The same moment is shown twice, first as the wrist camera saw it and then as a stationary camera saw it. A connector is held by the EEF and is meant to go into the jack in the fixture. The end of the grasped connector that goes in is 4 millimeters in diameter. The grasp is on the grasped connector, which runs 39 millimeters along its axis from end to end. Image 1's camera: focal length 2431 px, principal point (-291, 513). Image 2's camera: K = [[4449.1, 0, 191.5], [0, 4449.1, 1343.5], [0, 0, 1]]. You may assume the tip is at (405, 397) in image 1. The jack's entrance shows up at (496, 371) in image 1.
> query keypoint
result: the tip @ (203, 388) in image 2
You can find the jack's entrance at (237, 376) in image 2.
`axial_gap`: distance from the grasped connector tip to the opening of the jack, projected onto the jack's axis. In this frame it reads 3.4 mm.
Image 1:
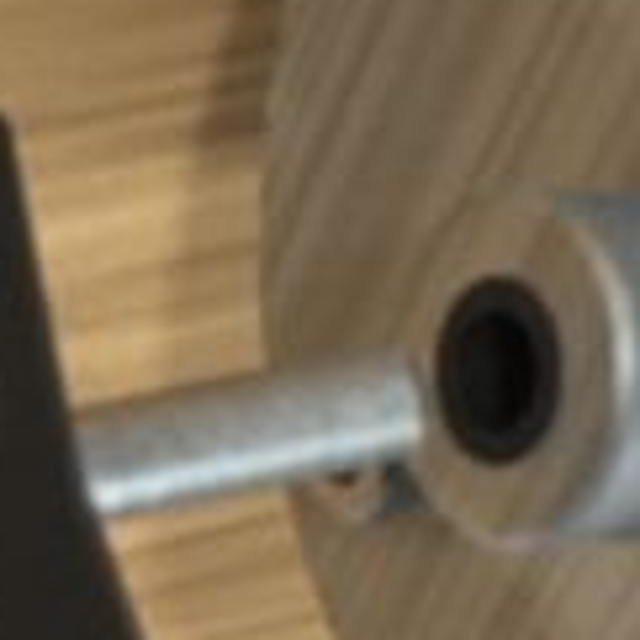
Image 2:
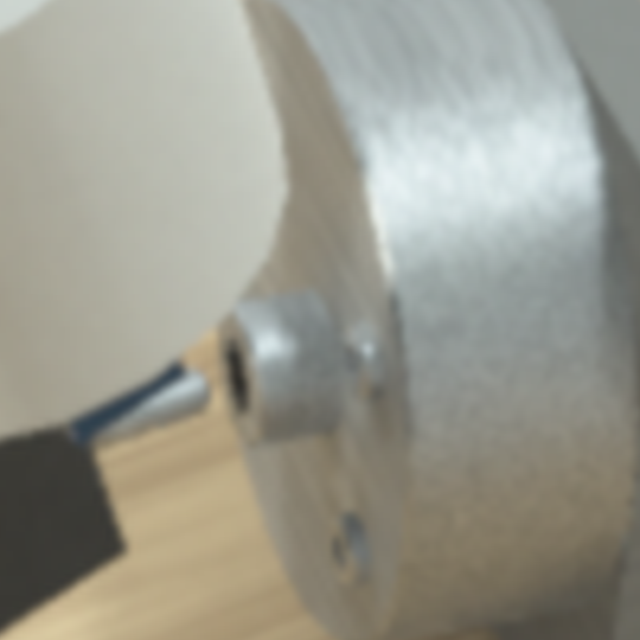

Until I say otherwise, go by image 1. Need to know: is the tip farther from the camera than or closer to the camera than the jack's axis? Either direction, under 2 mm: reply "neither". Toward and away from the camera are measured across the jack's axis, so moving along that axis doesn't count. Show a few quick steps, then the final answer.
Image 1: tip at (405, 397), jack at (496, 371)
Image 2: tip at (203, 388), jack at (237, 376)
Let g be the gap along the axis, d the offset away from image 1's camera, and s the offset downward in image 1
s ≈ 0.8 mm
In image 1 it looks 2.9 mm out along the axis: 0.77 g + 0.64 d = 2.9
In image 2 it looks 0.5 mm across the axis (down is positive): 1.0 d + 0.01 s = 0.5
Solving: g = 3.4 mm, d = 0.5 mm
=> neither
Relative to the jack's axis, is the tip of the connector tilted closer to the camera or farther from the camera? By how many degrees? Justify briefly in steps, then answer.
If it were straight, the connector would be seen about 52° from end-on
It's seen about 61° from end-on
Its rear end leans 61 - 52 = 9° farther from the camera, so its tip points closer to the camera
=> Closer, 9 degrees
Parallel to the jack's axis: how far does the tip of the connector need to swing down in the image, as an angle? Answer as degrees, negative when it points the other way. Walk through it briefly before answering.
Tip at (405, 397)
10 mm back along its center line: (134, 456)
If it were straight, that would be at (151, 404)
The difference has a component of 52.2 px down in the image
At about 30.69 px/mm, that's 52.2 / 30.69 = 1.7 mm
Its rear end leans asin(1.7 / 10) = 10° that way, so its tip points up in the image
=> 10
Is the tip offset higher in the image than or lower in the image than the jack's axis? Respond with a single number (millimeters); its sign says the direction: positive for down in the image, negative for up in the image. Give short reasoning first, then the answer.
Tip at (405, 397), jack at (496, 371)
Gap along the axis ≈ 3.4 mm
Pushed straight in, it lands at (486, 394)
Its miss has a component of 23.1 px down in the image
Scale that way ≈ 29.25 px/mm
Offset = 23.1 / 29.25 = 0.8 mm
=> 0.8
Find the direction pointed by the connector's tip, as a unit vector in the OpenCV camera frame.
[0.95, -0.20, 0.22]
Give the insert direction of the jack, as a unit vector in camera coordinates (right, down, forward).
[0.93, -0.04, 0.37]
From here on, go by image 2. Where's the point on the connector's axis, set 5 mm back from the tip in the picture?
(152, 406)
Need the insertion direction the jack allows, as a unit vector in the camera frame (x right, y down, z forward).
[0.95, -0.21, 0.21]
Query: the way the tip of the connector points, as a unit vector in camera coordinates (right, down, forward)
[0.86, -0.38, 0.33]
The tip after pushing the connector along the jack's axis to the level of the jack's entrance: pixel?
(241, 381)
